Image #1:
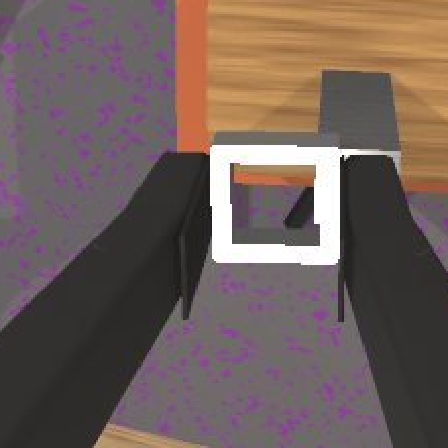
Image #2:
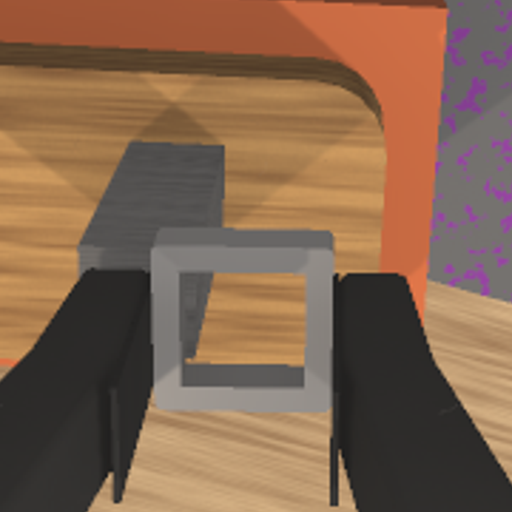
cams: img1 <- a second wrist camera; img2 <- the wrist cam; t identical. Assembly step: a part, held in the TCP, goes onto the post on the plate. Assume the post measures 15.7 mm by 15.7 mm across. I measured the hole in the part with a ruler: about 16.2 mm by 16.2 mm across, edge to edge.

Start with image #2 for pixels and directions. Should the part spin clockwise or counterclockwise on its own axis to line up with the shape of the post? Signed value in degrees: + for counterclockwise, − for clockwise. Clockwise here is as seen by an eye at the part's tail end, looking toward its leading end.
-2

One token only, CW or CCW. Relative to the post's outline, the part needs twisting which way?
CW

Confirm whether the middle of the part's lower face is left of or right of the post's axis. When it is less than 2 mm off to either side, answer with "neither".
right

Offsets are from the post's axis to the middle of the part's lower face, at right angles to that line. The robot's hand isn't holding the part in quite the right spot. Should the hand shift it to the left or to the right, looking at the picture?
It should shift it to the left.

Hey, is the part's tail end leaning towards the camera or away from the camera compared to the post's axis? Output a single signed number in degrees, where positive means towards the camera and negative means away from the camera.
0
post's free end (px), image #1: [356, 188]
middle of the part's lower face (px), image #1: [277, 189]
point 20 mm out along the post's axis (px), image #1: [357, 235]
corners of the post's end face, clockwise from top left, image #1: [316, 147], [401, 151], [395, 227], [313, 223]
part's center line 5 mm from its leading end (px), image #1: [276, 200]
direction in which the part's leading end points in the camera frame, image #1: [0.00, -0.34, 0.94]
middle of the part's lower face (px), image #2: [246, 309]
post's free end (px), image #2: [136, 303]
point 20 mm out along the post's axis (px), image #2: [114, 368]
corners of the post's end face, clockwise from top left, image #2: [77, 245], [196, 251], [194, 359], [78, 354]
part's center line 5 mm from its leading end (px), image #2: [243, 324]
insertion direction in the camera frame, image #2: [0.00, -0.34, 0.94]
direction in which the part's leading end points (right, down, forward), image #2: [0.00, -0.34, 0.94]
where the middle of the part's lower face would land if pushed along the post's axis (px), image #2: [246, 305]
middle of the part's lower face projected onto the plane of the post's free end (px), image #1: [278, 186]
